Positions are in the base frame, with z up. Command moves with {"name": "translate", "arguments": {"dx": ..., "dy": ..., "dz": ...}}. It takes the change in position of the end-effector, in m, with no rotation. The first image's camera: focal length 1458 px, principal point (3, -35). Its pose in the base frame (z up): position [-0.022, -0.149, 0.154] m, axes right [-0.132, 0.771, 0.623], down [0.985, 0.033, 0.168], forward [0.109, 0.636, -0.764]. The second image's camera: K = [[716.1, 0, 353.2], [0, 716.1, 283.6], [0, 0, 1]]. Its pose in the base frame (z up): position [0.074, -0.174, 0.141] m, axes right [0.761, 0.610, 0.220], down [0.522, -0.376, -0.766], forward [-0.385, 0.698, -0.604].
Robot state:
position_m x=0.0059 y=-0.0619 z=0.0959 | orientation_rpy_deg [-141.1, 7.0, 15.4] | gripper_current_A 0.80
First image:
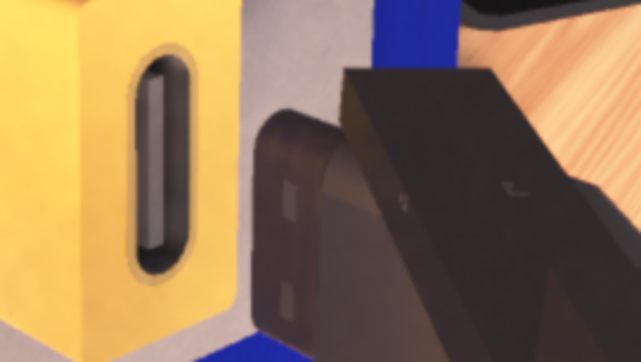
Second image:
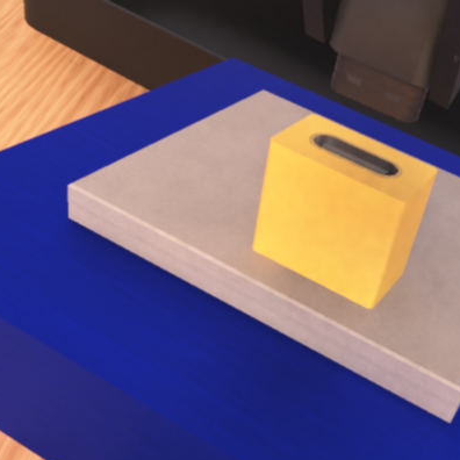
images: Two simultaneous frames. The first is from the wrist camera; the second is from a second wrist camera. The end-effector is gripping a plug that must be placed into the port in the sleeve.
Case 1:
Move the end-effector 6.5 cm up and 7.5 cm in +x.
{"name": "translate", "arguments": {"dx": 0.0750, "dy": 0.0000, "dz": 0.0650}}

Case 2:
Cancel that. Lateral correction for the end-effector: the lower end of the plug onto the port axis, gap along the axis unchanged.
{"name": "translate", "arguments": {"dx": -0.0009, "dy": -0.0002, "dz": 0.0000}}
